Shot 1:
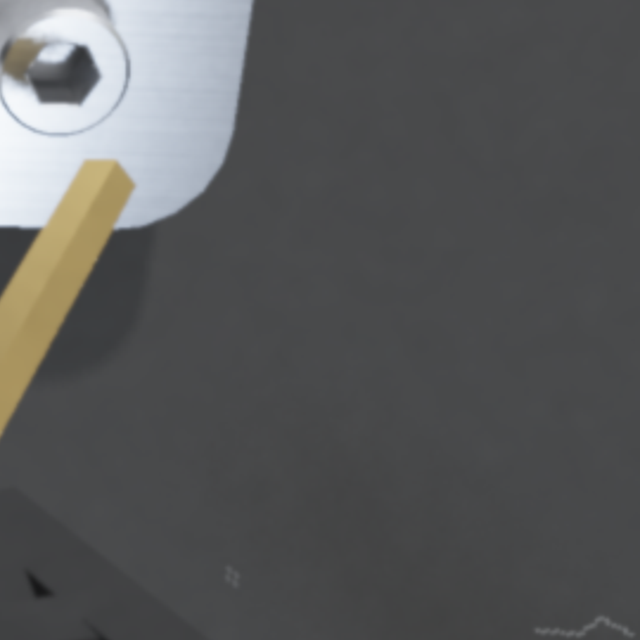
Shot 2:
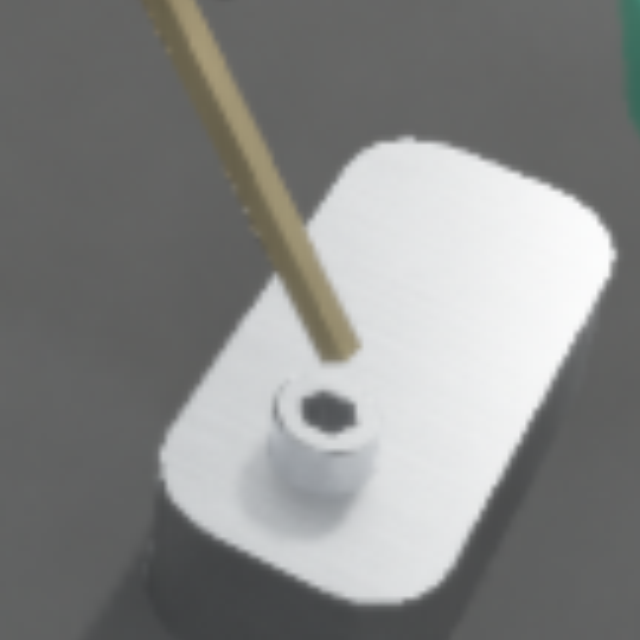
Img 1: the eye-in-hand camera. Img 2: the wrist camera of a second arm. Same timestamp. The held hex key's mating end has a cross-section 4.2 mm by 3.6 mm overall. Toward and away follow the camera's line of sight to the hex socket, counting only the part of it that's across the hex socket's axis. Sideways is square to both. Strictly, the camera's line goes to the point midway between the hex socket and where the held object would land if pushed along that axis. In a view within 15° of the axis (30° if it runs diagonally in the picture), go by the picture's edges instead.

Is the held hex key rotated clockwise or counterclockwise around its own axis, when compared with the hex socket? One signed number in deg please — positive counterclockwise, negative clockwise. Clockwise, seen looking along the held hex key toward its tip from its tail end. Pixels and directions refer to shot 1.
13

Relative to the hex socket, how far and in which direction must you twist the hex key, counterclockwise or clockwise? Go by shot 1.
Twist it 13° clockwise.

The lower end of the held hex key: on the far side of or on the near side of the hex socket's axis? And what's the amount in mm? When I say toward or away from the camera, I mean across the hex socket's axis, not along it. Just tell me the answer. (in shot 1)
far side, 3 mm

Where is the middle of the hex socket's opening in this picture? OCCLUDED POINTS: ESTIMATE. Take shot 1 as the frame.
(63, 75)

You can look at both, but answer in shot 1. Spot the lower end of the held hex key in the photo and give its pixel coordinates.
(104, 182)

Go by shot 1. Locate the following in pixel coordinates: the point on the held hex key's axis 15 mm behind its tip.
(38, 298)

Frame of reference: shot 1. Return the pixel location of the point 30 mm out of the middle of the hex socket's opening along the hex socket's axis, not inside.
(164, 258)

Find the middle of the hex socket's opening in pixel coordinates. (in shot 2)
(327, 411)

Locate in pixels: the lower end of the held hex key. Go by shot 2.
(339, 350)

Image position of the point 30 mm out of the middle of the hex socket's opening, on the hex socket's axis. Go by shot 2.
(372, 154)

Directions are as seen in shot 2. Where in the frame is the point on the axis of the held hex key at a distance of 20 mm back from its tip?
(251, 171)

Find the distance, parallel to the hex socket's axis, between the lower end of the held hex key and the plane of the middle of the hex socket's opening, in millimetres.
11 mm

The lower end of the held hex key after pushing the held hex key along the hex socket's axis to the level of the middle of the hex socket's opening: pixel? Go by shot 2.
(323, 441)

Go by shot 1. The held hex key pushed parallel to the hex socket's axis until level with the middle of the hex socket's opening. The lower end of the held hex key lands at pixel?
(72, 121)
